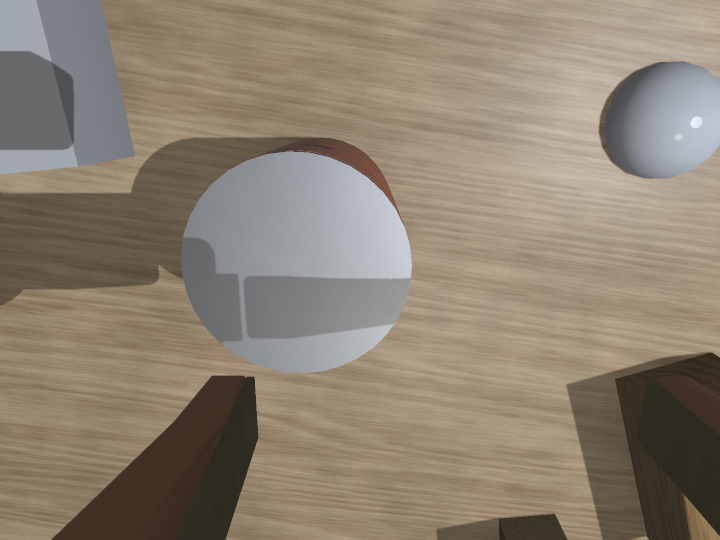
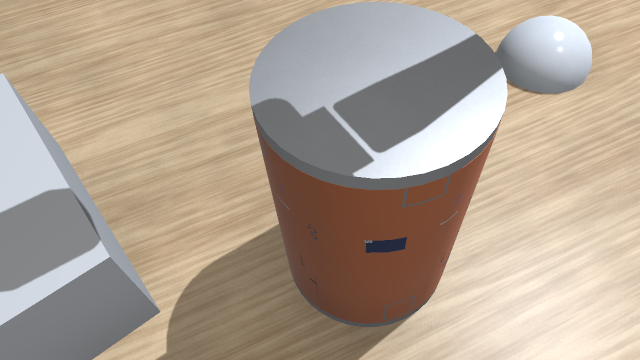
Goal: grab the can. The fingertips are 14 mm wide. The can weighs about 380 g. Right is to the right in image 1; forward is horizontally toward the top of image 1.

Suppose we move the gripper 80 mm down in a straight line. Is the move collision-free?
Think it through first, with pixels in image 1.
Path of the gripper's tip: [448, 407] to [411, 282]
Height above the table: 179 mm to 98 mm
After 69 mm, a finger hits the can at [297, 312].
Answer: No
